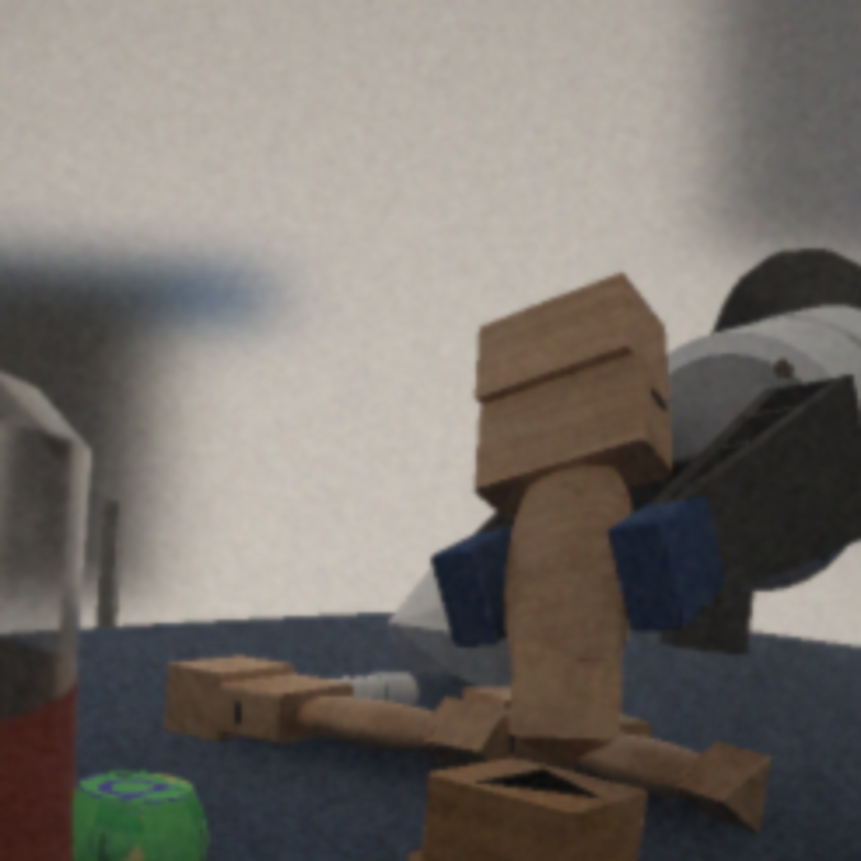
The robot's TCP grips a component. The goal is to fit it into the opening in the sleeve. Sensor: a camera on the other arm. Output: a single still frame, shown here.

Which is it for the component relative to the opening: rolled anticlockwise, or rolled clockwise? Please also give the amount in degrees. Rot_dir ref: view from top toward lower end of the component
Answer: 0°

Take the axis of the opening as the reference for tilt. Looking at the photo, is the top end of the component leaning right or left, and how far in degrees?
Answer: Left, 4°

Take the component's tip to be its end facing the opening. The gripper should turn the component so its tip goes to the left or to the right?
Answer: So the tip goes to the left.

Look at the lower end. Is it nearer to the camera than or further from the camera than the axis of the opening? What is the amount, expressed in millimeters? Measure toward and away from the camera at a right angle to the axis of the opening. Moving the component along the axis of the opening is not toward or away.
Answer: Hard to tell from this view: probably between 10.0 mm nearer and 1.0 mm further. A closer look or another angle would help.

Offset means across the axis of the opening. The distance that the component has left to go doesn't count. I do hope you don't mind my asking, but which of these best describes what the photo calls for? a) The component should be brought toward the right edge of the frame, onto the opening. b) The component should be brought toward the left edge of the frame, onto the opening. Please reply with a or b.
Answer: b

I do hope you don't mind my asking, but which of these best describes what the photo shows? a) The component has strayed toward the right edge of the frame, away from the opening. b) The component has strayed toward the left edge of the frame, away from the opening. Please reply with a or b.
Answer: a

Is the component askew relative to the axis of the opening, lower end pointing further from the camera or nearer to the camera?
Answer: nearer
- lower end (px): (563,747)
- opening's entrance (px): (540,782)
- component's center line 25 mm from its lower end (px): (569,597)
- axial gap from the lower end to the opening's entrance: 6.2 mm
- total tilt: 29°
